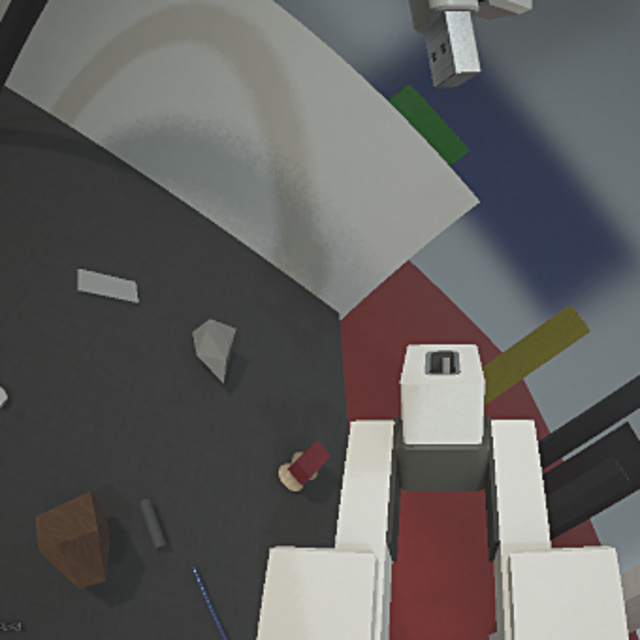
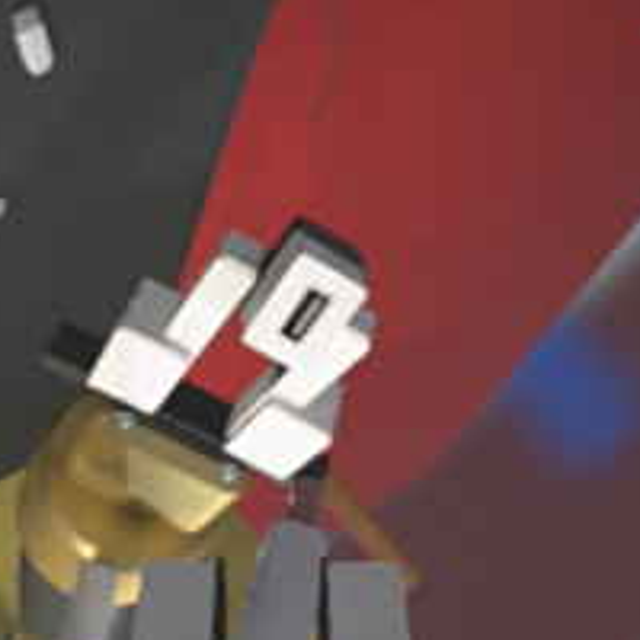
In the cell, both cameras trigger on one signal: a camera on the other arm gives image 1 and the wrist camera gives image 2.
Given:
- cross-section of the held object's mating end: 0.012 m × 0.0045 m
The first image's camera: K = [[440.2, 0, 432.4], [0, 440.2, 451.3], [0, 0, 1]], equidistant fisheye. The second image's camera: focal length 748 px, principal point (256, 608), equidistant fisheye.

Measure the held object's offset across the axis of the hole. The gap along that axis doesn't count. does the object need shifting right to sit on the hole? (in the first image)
no
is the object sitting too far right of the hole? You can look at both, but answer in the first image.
yes
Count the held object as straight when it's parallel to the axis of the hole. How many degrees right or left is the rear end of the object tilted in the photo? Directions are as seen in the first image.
8° left.
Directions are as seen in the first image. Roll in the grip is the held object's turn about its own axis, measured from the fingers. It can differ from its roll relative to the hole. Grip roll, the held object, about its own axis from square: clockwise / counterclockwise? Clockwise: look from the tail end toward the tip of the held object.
Clockwise
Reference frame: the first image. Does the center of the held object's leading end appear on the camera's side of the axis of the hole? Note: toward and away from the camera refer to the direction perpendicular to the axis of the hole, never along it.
Yes
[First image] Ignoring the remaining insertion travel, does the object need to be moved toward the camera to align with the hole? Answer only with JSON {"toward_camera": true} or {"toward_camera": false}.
{"toward_camera": false}
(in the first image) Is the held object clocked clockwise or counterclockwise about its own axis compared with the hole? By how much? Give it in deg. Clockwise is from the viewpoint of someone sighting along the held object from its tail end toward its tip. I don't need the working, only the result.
Counterclockwise, 17°
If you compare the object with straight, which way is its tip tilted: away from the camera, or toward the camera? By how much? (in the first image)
Away from the camera, 4 degrees
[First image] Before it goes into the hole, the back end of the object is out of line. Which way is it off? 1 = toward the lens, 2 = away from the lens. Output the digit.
1
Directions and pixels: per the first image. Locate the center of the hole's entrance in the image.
(442, 362)
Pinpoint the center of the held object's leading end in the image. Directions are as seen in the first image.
(456, 80)
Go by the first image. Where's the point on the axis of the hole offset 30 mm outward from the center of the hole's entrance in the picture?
(441, 218)
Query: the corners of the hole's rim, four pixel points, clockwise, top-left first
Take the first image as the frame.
(430, 352), (453, 352), (455, 373), (429, 373)
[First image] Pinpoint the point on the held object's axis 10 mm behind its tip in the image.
(447, 31)
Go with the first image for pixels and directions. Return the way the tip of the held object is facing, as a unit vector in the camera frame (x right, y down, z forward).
[0.15, 0.80, 0.58]
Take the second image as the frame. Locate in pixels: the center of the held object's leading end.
(301, 508)
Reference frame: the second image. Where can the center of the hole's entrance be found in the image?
(303, 315)
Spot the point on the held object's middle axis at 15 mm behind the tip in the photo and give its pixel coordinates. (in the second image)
(285, 573)
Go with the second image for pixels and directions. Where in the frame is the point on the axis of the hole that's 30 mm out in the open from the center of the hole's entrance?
(307, 383)
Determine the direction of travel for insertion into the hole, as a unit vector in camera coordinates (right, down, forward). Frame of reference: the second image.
[0.03, -0.72, 0.70]
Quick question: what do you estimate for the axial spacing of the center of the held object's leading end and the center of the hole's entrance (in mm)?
55.8 mm
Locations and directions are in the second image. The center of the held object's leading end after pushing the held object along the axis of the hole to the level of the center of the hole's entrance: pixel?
(297, 347)
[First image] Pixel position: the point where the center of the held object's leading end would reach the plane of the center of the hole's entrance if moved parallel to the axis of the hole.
(457, 374)
